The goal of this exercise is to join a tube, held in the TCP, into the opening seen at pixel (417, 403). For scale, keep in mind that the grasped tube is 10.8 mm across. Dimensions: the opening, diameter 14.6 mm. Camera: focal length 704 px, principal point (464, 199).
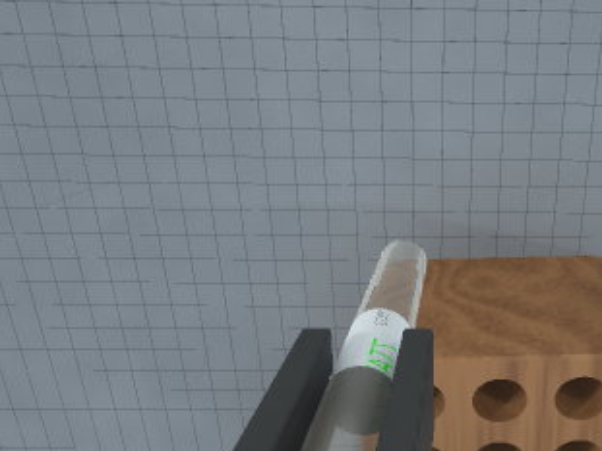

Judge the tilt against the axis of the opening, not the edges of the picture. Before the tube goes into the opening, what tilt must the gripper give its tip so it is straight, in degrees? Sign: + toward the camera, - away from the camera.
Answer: +12°
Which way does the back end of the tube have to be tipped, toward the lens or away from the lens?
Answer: Away from the lens
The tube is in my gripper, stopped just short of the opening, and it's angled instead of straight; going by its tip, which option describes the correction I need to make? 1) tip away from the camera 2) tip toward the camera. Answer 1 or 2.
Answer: 2
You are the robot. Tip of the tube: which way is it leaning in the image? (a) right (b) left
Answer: a
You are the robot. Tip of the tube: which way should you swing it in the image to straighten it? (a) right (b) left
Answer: b
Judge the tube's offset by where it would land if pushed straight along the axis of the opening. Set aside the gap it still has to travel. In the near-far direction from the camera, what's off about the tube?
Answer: It's too near the camera.
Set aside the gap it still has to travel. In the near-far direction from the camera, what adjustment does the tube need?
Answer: Move it farther from the camera.
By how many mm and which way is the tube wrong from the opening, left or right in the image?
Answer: 5.8 mm left
